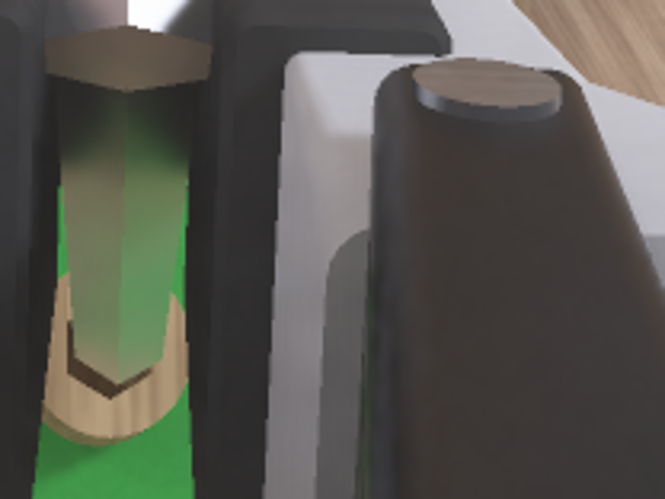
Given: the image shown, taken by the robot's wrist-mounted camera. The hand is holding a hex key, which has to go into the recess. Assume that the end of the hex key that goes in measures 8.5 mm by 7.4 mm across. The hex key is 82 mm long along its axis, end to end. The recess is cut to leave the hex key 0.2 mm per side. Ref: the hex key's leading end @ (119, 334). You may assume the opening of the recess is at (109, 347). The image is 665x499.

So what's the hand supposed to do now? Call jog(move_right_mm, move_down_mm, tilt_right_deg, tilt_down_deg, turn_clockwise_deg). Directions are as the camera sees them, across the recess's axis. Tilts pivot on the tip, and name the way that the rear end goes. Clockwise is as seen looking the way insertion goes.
jog(0.0, 0.1, 5, 5, -3)

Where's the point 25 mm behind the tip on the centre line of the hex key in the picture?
(121, 260)

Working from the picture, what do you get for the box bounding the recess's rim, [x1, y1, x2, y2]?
[66, 299, 152, 396]

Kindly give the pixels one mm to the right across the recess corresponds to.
11.1

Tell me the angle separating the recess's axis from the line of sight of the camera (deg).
9°

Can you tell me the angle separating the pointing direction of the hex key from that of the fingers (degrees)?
39°

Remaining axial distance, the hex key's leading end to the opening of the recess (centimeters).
Unclear when looking along the axis: roughly 0.50 to 2.20 cm. A side view would settle it.

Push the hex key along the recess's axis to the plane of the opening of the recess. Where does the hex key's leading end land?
(109, 346)

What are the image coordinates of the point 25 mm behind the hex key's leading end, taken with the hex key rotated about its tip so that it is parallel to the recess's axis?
(154, 290)
